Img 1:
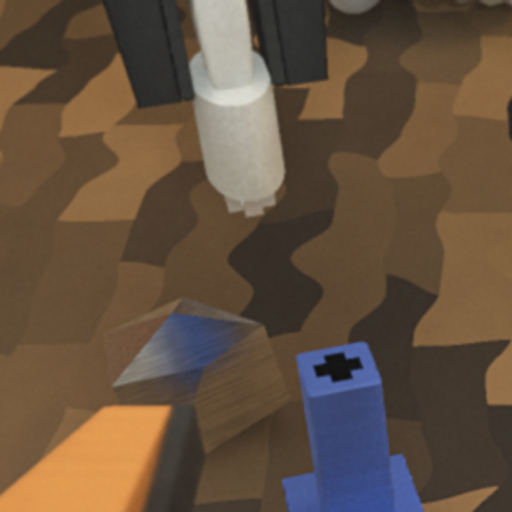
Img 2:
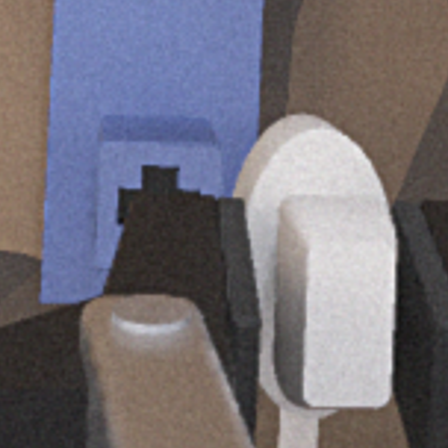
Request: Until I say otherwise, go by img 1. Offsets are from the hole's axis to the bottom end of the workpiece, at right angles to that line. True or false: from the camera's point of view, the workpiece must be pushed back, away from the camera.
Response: True
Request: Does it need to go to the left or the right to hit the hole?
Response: right
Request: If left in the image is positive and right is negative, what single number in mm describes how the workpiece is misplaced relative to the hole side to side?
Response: +9.9 mm
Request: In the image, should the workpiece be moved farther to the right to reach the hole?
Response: Yes
